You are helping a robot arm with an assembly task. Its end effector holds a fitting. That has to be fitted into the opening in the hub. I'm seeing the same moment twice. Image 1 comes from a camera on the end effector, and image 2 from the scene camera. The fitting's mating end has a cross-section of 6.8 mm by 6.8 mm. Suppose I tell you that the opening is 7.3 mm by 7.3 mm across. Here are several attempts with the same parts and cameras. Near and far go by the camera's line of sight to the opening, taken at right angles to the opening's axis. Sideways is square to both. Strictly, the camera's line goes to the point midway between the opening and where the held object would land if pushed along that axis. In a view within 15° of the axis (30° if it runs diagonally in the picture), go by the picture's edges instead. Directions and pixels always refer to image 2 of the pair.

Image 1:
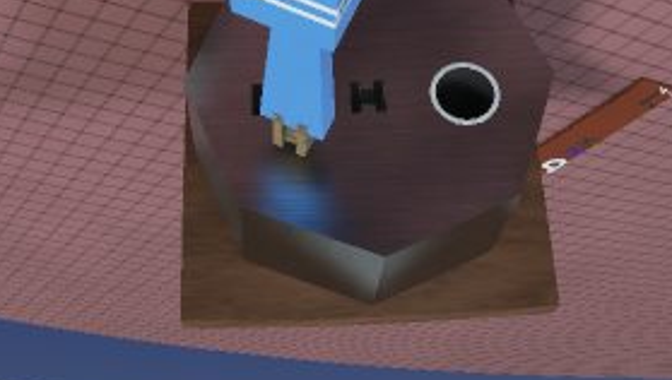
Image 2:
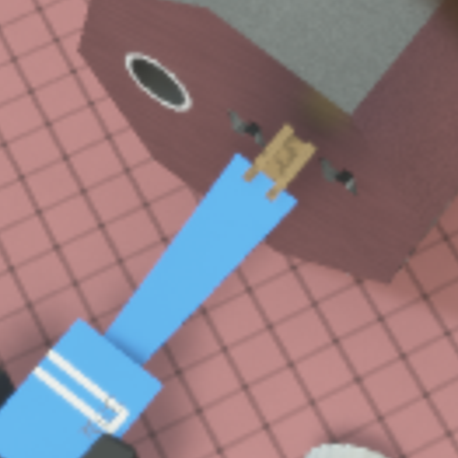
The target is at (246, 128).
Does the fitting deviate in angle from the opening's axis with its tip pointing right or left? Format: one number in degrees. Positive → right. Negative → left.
0
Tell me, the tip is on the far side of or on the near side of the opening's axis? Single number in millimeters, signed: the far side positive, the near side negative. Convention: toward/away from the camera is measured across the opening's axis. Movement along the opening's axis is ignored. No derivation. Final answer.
-16.2
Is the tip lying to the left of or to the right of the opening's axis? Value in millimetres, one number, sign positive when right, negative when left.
+8.4
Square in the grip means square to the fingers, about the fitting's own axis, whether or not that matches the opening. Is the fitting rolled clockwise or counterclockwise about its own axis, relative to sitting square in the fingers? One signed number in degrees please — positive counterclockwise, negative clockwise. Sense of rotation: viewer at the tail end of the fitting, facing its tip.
-27
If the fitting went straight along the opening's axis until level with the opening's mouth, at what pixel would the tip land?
(306, 131)
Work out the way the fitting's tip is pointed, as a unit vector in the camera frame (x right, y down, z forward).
[0.53, -0.68, 0.50]

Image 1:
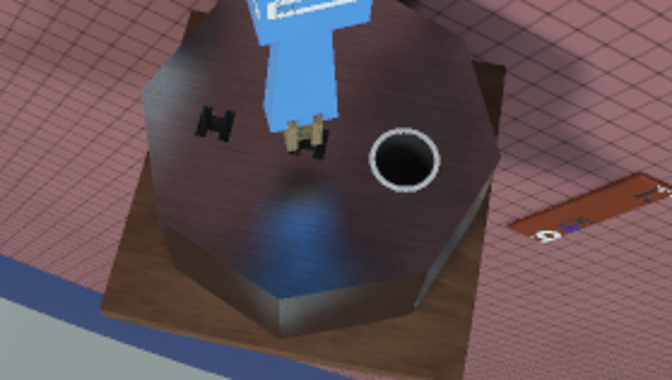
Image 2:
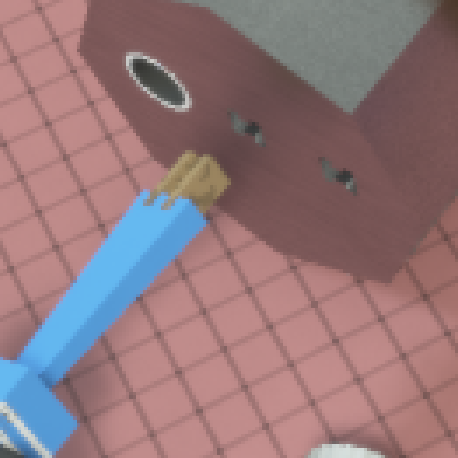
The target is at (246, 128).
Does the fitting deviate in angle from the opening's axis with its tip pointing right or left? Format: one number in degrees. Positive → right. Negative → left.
0
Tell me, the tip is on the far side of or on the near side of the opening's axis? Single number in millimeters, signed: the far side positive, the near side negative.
-4.0
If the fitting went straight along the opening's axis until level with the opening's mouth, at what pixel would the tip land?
(248, 118)
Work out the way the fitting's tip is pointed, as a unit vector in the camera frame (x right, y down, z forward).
[0.53, -0.68, 0.51]

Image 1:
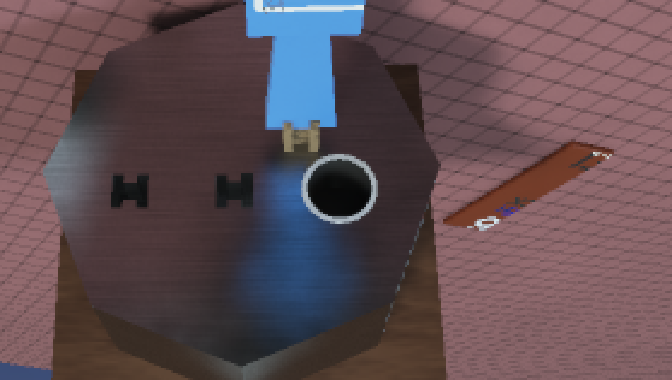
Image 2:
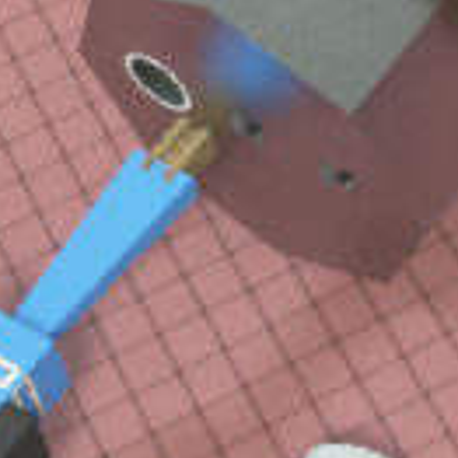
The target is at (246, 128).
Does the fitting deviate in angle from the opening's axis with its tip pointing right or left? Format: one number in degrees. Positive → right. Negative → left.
0
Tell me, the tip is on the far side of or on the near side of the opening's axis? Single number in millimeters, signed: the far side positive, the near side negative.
+16.3
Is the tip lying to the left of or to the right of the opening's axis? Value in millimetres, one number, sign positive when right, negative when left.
-5.9
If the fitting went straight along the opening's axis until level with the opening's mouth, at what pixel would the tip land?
(200, 133)
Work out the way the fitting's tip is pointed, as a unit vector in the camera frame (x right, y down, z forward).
[0.52, -0.68, 0.51]

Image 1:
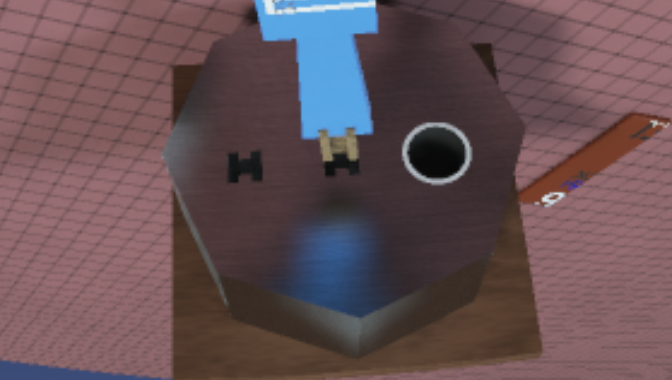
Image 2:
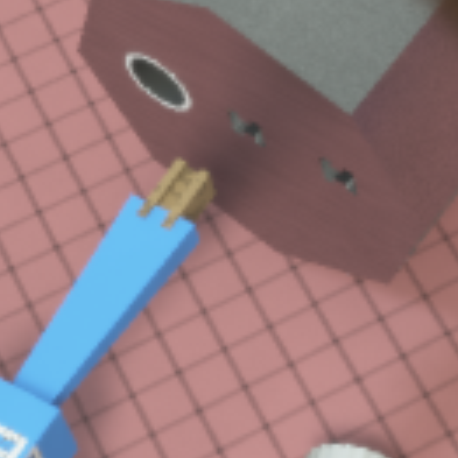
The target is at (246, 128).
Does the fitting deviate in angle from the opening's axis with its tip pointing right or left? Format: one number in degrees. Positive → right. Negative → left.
-4
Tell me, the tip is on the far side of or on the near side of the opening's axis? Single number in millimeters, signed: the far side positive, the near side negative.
-3.3
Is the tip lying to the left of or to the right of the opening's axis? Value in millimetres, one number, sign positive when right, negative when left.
-1.4
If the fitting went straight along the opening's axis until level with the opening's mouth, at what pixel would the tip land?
(245, 118)
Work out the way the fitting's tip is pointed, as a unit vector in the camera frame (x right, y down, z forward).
[0.47, -0.72, 0.51]

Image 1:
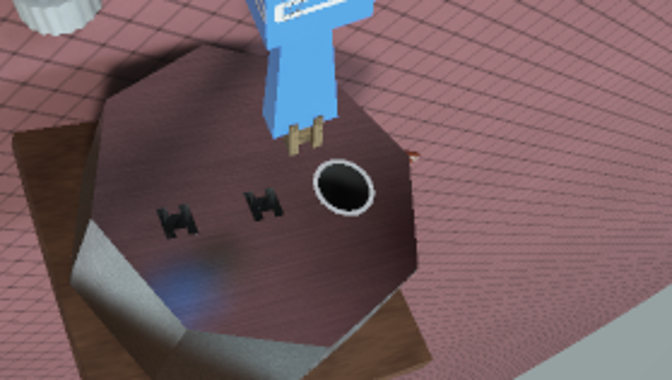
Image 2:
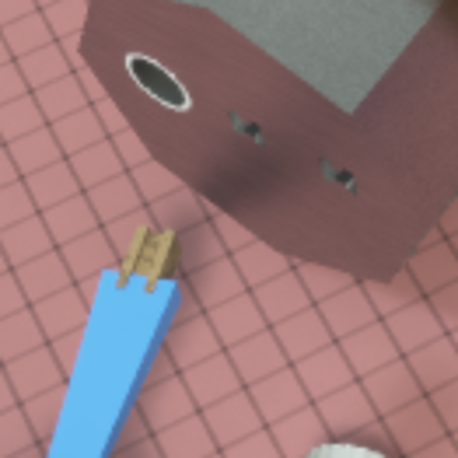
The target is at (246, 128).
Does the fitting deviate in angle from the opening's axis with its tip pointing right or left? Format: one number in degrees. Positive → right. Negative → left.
-17
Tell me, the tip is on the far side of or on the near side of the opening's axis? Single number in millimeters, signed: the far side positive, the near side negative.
+1.3
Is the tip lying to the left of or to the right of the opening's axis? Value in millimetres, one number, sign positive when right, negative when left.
+0.7
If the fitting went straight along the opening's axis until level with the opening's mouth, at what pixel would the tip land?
(248, 132)
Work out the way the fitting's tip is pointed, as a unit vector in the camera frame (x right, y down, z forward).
[0.21, -0.77, 0.60]
